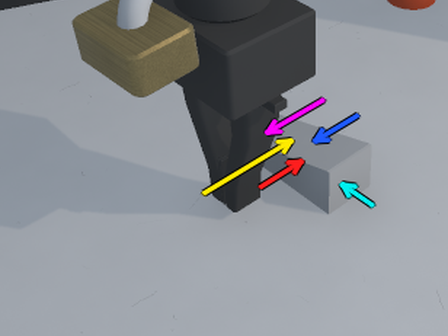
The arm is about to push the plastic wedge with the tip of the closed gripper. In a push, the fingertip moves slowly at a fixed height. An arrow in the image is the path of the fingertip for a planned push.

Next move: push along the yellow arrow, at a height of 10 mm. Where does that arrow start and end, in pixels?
From (204, 193) to (290, 140)

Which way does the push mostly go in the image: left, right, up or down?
right

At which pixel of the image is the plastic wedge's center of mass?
(306, 156)

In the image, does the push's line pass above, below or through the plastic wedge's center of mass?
Above it

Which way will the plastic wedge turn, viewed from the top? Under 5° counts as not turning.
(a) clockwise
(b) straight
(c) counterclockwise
a
